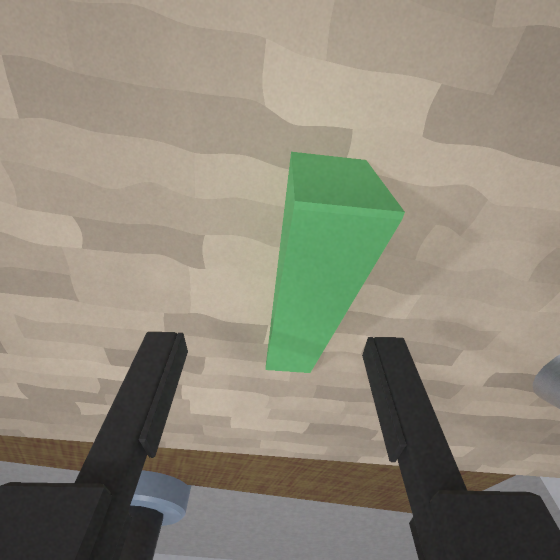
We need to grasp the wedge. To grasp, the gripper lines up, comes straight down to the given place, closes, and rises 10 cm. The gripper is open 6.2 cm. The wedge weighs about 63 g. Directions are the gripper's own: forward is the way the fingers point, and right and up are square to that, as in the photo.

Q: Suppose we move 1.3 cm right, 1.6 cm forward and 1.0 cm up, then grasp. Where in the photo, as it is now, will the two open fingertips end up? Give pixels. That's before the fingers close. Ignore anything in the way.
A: [229, 290] and [397, 294]

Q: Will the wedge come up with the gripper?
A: Yes.

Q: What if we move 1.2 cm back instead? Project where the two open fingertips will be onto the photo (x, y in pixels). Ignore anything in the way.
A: [176, 371] and [372, 375]

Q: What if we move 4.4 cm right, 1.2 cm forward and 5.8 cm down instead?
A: [300, 402] and [424, 405]

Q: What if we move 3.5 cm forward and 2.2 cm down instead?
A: [212, 315] and [339, 318]

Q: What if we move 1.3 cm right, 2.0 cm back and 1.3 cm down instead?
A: [218, 419] and [410, 423]
